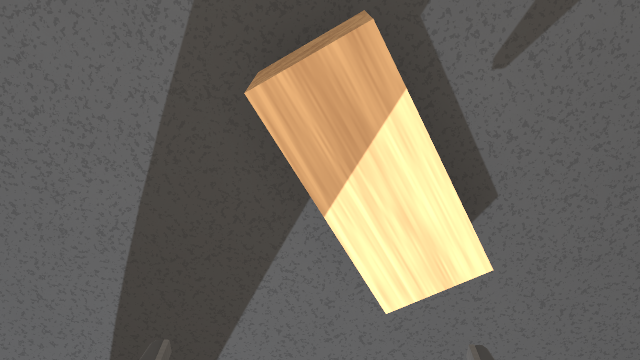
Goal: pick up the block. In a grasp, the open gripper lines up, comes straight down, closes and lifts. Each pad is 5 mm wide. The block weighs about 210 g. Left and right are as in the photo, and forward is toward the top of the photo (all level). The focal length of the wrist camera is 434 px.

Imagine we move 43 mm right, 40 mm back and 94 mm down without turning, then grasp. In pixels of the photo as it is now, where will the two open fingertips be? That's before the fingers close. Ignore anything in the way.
[313, 267] and [484, 270]

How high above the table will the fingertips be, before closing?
25 mm

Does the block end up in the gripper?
No.

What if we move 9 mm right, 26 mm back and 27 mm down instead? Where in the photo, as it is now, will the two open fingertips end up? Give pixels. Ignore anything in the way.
[225, 341] and [461, 345]

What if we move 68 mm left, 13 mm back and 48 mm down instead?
[53, 279] and [271, 283]

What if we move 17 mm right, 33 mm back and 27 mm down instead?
[245, 353] and [476, 357]
